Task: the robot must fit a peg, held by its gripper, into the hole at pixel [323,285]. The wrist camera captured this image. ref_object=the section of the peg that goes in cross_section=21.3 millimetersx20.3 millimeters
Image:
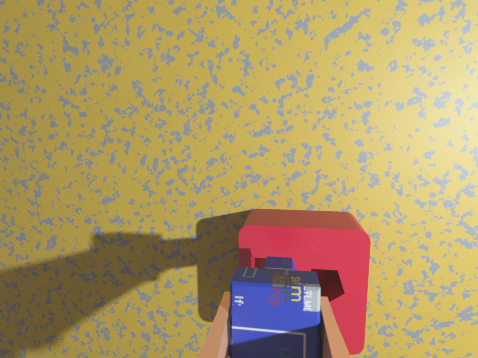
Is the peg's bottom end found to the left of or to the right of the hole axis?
left
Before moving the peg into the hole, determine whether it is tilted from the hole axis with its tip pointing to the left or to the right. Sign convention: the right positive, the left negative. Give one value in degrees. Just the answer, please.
-1
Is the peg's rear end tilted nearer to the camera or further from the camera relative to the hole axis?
nearer
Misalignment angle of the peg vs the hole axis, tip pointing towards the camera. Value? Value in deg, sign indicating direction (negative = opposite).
-7
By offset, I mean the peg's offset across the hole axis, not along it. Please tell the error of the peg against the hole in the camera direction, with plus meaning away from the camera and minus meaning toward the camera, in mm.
-21.4 mm
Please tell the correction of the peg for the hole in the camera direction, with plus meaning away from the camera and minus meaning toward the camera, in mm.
+21.4 mm
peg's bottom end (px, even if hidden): (279, 273)
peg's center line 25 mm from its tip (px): (277, 291)
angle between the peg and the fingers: 16 deg
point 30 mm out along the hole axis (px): (329, 313)
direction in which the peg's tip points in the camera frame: [0.16, -0.03, 0.99]
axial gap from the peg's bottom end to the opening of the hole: 26.7 mm
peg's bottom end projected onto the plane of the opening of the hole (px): (280, 253)
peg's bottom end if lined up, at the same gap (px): (329, 310)
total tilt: 7 deg
